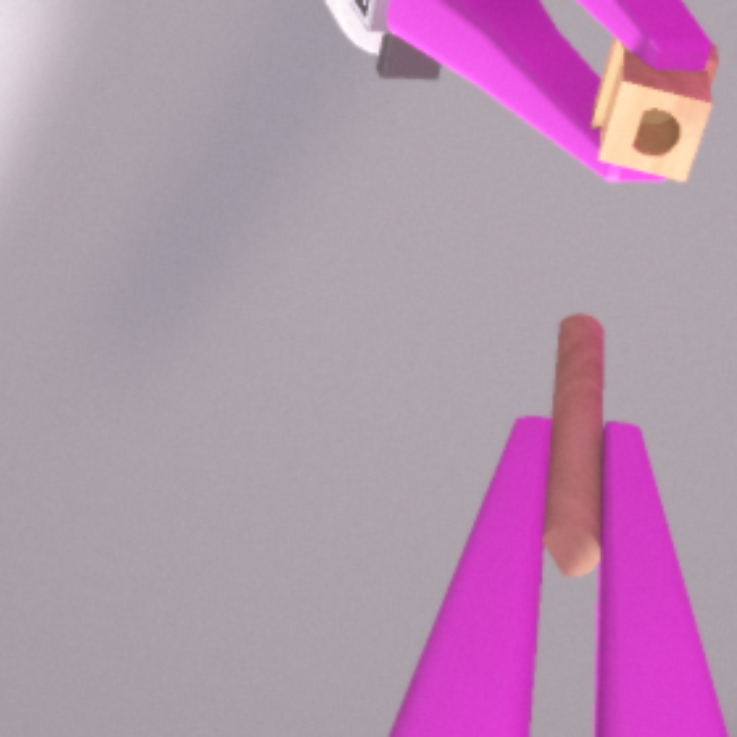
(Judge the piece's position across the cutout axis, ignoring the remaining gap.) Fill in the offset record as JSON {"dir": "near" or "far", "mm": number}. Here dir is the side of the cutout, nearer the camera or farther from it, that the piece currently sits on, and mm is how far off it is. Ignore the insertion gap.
{"dir": "far", "mm": 23.3}

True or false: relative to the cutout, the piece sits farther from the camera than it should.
True

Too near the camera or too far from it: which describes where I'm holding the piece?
Too far from it.

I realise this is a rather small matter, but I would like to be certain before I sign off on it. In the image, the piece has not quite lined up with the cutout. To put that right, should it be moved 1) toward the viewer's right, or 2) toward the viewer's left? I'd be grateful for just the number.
1

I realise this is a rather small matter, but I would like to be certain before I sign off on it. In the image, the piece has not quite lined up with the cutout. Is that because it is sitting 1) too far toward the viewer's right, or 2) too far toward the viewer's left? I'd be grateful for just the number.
2

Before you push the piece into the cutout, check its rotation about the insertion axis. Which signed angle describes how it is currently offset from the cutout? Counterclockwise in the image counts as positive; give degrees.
+40.2°

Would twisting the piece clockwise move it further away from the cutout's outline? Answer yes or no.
No

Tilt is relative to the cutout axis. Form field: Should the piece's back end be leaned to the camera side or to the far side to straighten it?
The back end should be leaned 4.3° to the far side.
